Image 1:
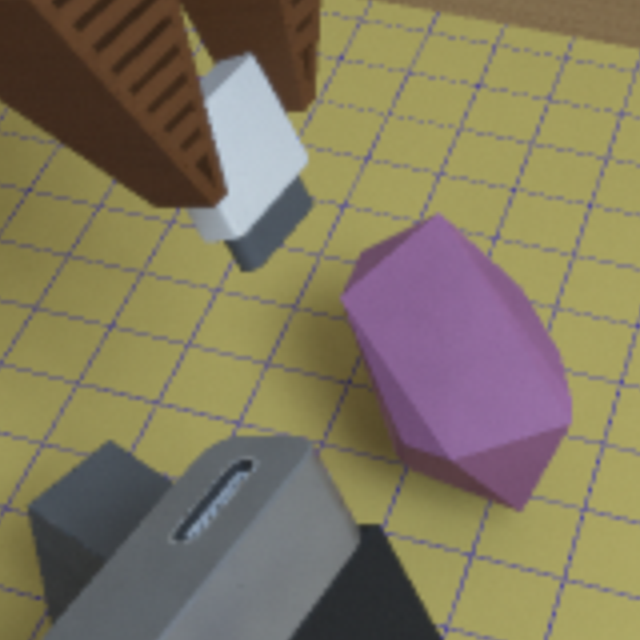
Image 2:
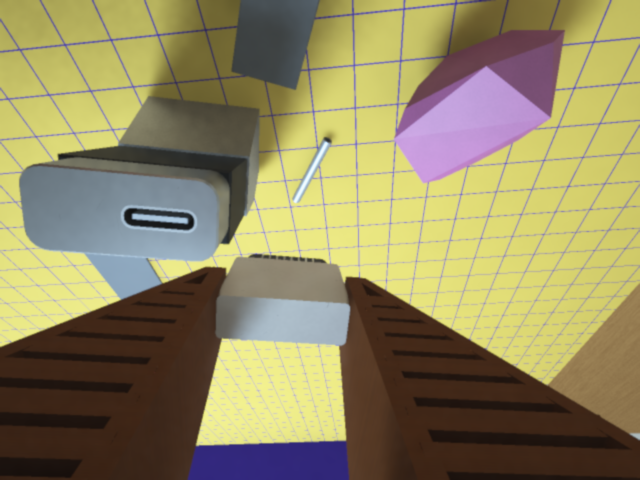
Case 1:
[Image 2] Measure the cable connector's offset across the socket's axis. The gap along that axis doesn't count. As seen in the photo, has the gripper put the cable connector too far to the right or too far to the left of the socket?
It has put it too far to the right.

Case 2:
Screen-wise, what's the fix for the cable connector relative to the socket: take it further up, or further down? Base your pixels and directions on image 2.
Take it further up on the screen.
